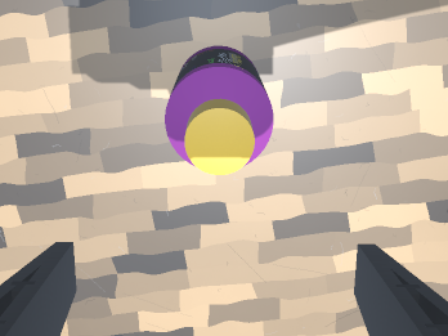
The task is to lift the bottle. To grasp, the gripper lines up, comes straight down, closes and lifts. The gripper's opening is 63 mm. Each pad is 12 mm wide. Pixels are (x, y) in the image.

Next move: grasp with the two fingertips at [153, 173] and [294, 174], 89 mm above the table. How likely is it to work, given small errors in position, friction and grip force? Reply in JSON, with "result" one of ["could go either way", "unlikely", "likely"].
{"result": "unlikely"}
